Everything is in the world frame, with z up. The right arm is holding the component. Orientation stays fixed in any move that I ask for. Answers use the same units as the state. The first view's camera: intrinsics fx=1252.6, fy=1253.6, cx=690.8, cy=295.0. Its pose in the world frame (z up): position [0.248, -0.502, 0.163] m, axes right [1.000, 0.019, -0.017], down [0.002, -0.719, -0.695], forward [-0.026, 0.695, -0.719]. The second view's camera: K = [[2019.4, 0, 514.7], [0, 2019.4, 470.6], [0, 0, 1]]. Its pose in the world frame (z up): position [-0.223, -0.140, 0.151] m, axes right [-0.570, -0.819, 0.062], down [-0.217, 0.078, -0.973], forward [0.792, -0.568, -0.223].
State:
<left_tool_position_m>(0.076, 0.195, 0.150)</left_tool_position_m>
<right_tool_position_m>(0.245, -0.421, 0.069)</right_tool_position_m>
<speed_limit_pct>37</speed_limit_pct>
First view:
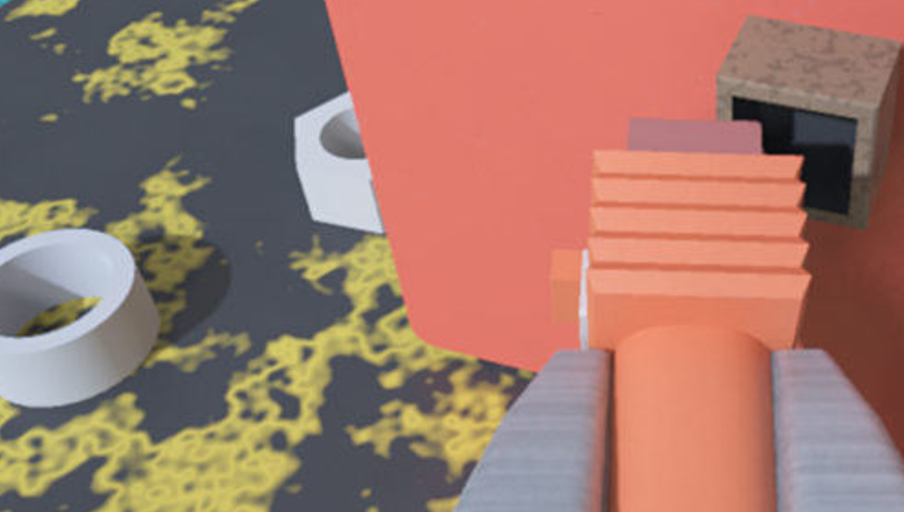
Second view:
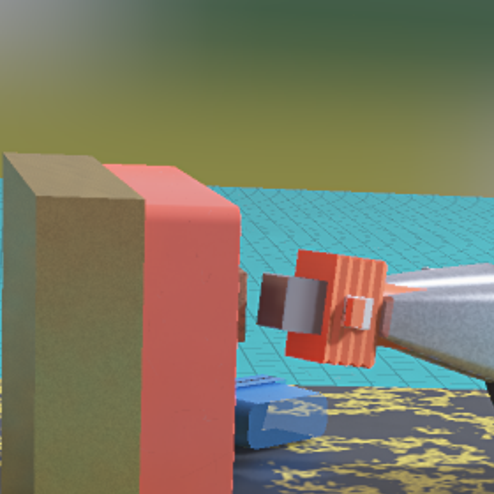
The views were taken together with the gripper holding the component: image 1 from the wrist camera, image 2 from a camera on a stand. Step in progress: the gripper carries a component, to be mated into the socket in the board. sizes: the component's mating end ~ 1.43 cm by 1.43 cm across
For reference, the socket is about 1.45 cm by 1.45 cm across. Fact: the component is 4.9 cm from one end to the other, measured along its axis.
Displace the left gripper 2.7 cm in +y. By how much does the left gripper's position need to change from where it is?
(0.000, 0.027, 0.000)
